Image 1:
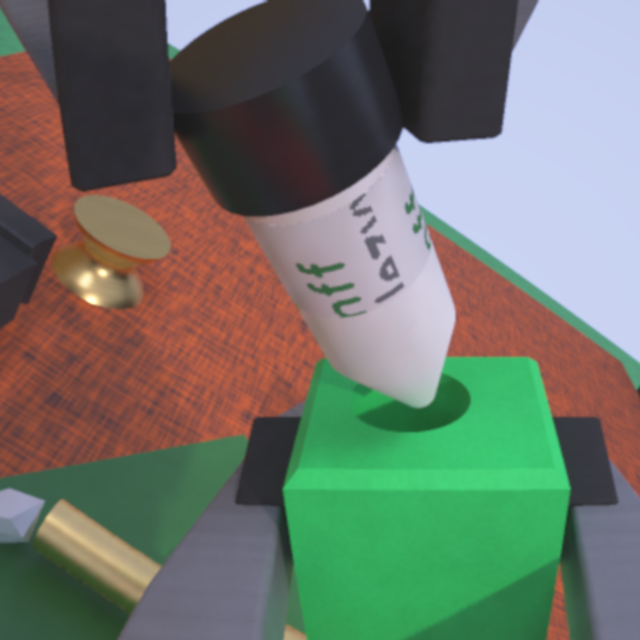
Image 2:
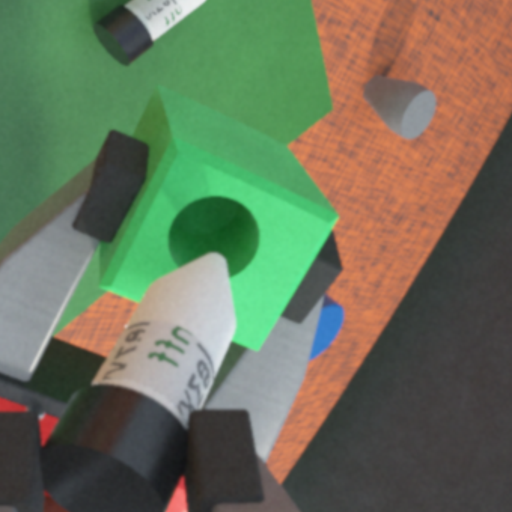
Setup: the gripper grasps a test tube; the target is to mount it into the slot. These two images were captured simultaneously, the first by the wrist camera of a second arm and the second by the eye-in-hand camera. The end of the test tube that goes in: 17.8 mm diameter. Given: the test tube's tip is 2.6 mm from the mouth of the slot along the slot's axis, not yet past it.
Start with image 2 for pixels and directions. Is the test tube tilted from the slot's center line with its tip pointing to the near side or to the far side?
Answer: near side
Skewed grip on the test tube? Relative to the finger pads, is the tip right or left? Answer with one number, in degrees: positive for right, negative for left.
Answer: 23
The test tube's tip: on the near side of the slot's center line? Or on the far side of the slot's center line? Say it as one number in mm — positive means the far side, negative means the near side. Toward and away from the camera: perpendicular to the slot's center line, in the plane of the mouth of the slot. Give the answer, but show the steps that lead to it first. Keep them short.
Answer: Image 2: tip at [215, 262], slot at [214, 239]
Image 1: tip at [420, 395], slot at [409, 398]
Let g be the gap along the axis, d the offset away from image 2's camera, and s the offset to the right in image 2
s ≈ -1.1 mm
In image 2 it looks 4.3 mm out along the axis: 0.4 g + 0.92 d + 0.01 s = 4.3
In image 1 it looks 0.5 mm out along the axis: 0.85 g - 0.39 d + 0.34 s = 0.5
Solving: g = 2.6 mm, d = 3.5 mm
So: 3.5
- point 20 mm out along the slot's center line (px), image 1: [407, 274]
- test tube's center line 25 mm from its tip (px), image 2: [172, 346]
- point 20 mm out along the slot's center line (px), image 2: [227, 283]
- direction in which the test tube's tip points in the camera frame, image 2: [0.38, -0.69, 0.62]
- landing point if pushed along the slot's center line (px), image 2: [213, 256]
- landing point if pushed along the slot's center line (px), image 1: [420, 410]
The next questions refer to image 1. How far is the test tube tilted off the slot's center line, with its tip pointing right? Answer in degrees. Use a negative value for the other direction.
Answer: 15
